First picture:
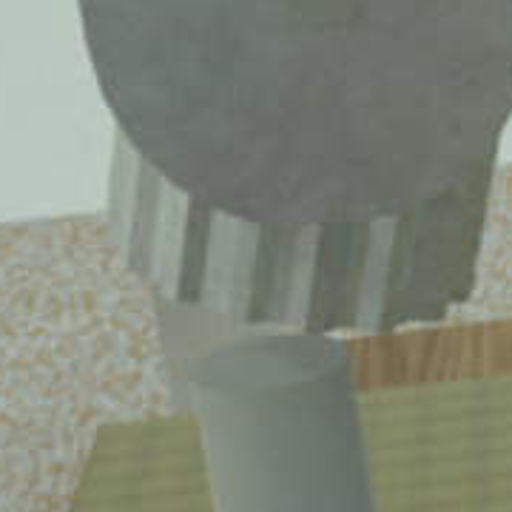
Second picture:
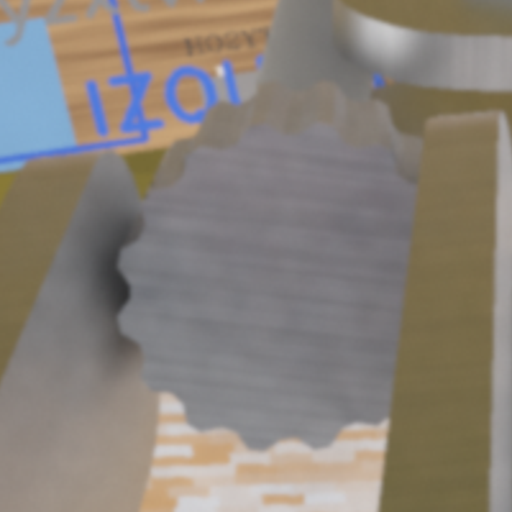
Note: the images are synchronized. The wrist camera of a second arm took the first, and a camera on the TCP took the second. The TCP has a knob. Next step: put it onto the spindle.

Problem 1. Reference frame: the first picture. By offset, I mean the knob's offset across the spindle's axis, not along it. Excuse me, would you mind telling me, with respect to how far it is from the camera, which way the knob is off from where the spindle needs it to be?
Too near the camera
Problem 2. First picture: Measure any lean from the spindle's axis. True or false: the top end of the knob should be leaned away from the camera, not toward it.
True
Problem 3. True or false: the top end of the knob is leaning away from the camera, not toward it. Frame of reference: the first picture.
False
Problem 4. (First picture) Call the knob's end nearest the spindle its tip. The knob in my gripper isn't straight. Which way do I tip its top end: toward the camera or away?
Away from the camera.
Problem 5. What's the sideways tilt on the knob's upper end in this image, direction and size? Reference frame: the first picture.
Right, 16°
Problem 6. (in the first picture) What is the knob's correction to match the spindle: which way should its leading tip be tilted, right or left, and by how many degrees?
Right, 16 degrees
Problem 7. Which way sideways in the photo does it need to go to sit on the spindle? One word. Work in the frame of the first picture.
left
